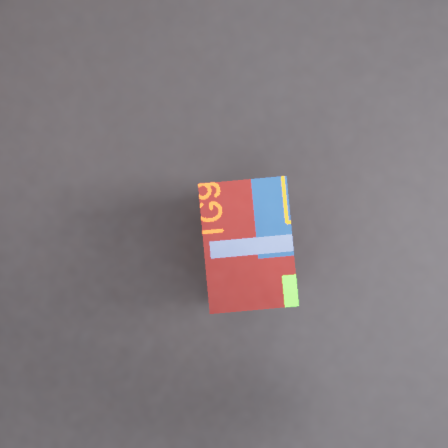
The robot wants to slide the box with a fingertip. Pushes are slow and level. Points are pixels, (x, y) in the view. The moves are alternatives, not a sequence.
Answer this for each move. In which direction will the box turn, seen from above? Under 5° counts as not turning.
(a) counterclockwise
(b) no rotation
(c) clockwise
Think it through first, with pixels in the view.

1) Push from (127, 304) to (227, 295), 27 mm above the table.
Center of mass: (246, 245)
Looking along the push, its line passes 25 mm right of the center of mass.
Pushing on the right turns it counterclockwise.
Answer: a

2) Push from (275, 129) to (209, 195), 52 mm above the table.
Center of mass: (246, 245)
Looking along the push, its line passes 30 mm right of the center of mass.
Pushing on the right turns it counterclockwise.
Answer: a

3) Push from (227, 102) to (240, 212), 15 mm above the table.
Center of mass: (246, 245)
The line of the push goes through the center of mass.
That leaves almost no lever to turn it.
Answer: b

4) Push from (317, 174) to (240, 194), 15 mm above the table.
Center of mass: (246, 245)
Looking along the push, its line passes 27 mm right of the center of mass.
Pushing on the right turns it counterclockwise.
Answer: a

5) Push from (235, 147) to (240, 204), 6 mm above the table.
Center of mass: (246, 245)
The line of the push goes through the center of mass.
That leaves almost no lever to turn it.
Answer: b
